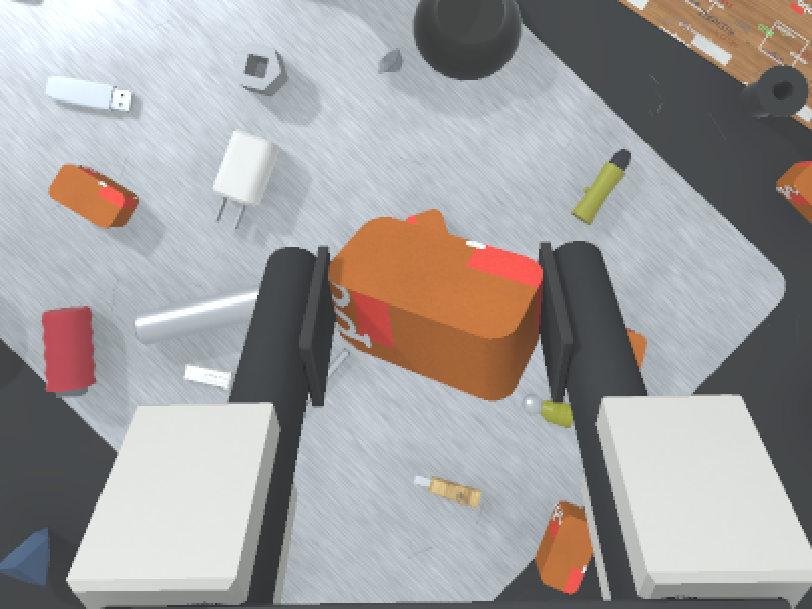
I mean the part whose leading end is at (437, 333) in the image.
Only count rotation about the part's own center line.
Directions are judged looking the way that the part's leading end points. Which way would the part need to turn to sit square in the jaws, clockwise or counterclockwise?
Counterclockwise
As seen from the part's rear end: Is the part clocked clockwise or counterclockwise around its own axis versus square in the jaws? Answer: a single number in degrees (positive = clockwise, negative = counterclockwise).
28
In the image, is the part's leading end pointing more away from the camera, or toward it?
Away
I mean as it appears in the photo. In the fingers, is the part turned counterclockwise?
No
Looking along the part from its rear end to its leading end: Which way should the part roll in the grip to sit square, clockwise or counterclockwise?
Counterclockwise
